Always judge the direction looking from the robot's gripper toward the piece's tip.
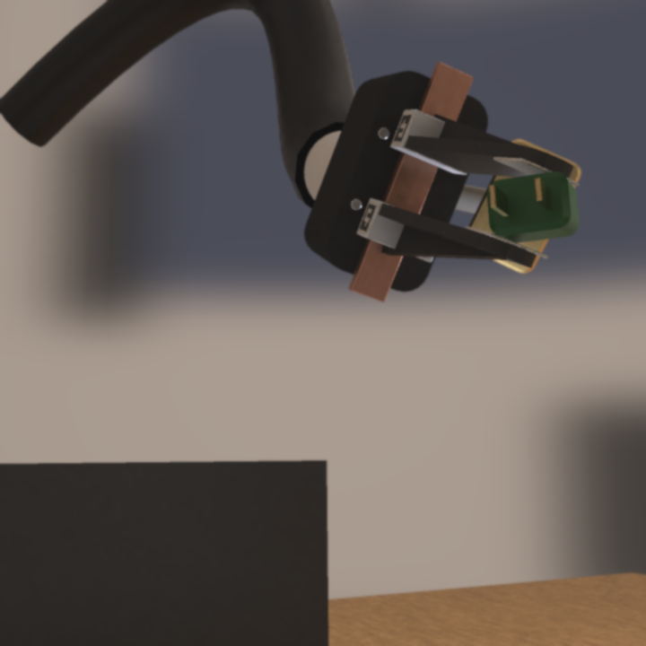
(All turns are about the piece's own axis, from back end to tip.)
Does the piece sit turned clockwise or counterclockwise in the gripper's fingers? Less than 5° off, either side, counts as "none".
clockwise

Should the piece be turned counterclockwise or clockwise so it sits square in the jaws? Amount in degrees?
27° counterclockwise
